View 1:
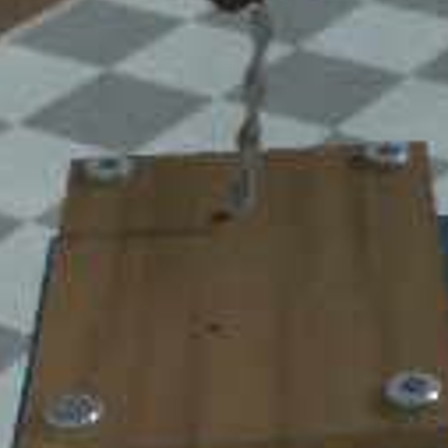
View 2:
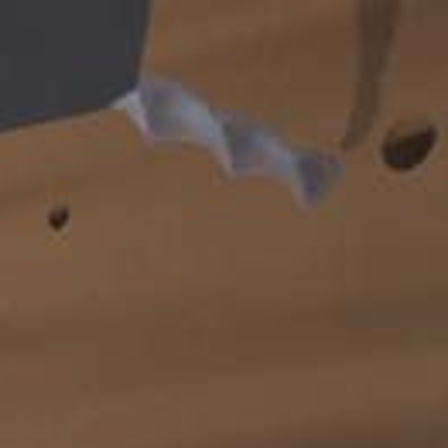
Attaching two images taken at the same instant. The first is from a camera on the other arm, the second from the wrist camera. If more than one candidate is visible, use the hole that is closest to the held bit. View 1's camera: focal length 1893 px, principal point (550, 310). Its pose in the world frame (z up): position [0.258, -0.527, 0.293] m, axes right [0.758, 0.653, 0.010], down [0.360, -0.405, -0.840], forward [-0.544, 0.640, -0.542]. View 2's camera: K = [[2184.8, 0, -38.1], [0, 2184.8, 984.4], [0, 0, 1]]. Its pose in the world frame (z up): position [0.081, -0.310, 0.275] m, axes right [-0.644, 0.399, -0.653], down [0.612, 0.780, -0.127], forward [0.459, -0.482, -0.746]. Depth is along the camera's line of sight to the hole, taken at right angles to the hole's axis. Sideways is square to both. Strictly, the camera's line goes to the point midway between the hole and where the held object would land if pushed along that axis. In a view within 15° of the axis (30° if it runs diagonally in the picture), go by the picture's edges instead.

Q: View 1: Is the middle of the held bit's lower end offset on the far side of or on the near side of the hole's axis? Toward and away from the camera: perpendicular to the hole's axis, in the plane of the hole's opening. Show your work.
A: View 1: leading end at (241, 207), hole at (217, 217)
View 2: leading end at (322, 184), hole at (408, 141)
Let g be the gap along the axis, d the offset away from view 1's camera, and s the offset to the right in view 1
s ≈ 3.0 mm
In view 1 it looks 1.0 mm out along the axis: 0.87 g + 0.49 d = 1.0
In view 2 it looks 2.3 mm out along the axis: 0.65 g - 0.55 d - 0.53 s = 2.3
Solving: g = 3.1 mm, d = -3.4 mm
=> near side
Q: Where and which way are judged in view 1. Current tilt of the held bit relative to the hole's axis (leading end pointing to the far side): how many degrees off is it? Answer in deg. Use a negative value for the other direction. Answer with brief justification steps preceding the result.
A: If it were straight, the held bit would be seen about 61° from end-on
It's seen about 63° from end-on
Its tail end leans 63 - 61 = 2° to the far side, so its leading end points to the near side
=> -2
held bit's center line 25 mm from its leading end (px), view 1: (263, 19)
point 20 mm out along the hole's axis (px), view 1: (203, 73)
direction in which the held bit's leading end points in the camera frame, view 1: [-0.18, 0.86, 0.47]
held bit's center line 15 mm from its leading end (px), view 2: (173, 116)
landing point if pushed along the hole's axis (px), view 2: (351, 206)
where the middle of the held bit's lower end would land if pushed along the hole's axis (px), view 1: (243, 229)
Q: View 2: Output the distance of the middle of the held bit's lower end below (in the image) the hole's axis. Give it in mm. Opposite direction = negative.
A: 4.5
